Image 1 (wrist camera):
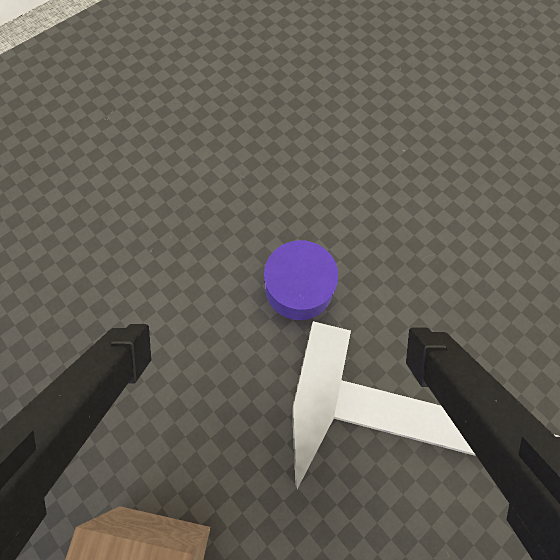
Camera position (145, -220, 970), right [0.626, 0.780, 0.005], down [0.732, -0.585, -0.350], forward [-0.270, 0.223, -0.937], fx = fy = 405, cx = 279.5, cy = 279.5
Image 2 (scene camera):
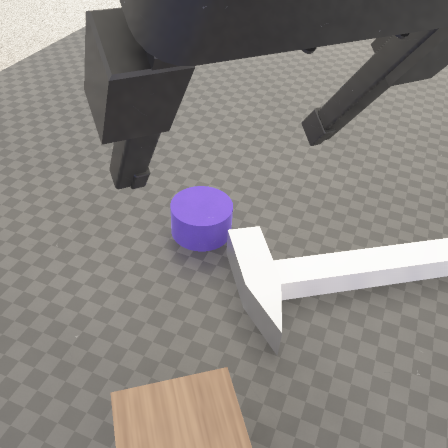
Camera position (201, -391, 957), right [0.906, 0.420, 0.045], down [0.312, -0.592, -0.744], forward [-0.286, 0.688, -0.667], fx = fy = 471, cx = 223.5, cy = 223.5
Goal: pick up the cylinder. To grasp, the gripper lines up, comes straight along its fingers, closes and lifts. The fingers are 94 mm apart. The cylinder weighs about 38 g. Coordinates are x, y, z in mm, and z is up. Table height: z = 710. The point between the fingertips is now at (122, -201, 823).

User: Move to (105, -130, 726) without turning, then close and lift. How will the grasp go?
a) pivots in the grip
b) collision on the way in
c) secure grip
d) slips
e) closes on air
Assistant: b
